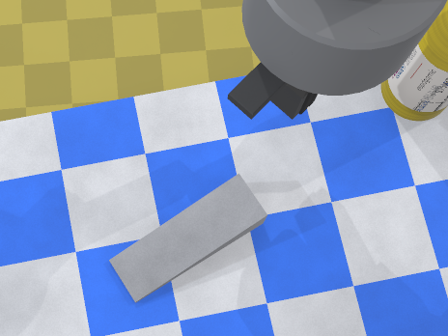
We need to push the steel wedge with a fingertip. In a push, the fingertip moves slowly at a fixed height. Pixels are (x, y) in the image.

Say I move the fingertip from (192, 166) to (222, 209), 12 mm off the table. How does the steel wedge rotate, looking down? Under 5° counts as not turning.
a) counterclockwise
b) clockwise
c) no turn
b
